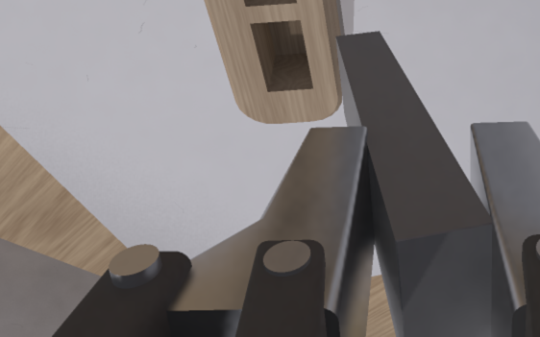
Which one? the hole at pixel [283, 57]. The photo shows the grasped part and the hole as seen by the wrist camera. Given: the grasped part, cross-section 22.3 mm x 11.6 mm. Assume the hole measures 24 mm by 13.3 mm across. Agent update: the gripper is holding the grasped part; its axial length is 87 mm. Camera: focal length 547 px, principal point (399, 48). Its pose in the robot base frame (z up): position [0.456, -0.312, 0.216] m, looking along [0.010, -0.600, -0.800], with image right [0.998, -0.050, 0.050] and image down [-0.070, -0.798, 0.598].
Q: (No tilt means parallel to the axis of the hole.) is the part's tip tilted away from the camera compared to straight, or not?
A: yes

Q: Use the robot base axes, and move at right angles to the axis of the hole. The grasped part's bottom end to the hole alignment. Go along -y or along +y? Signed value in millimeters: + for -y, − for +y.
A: -2

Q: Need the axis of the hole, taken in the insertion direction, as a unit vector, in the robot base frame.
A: [0.00, 0.00, -1.00]

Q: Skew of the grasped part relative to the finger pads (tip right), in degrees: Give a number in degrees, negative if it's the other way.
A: -11.9

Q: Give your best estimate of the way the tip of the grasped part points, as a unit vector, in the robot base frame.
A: [-0.16, -0.32, -0.93]

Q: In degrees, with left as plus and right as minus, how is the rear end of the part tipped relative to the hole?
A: -4.9°

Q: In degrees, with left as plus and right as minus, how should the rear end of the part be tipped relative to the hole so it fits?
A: +4.9°

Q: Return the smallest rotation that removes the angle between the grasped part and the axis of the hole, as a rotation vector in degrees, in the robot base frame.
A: [19, -9, 0]

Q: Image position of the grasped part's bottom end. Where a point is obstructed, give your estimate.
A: (361, 73)

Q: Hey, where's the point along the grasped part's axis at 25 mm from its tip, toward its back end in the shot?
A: (375, 109)

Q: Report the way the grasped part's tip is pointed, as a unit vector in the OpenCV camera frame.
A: [-0.19, -0.29, 0.94]

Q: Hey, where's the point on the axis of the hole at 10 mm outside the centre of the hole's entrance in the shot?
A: (278, 81)

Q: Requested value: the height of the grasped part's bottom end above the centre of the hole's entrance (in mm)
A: 7

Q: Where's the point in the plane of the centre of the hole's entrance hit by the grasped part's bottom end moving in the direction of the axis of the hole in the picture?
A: (361, 58)

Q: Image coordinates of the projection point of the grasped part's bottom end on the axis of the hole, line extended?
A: (280, 72)

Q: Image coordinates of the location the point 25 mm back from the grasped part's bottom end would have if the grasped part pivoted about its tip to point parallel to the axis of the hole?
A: (360, 141)
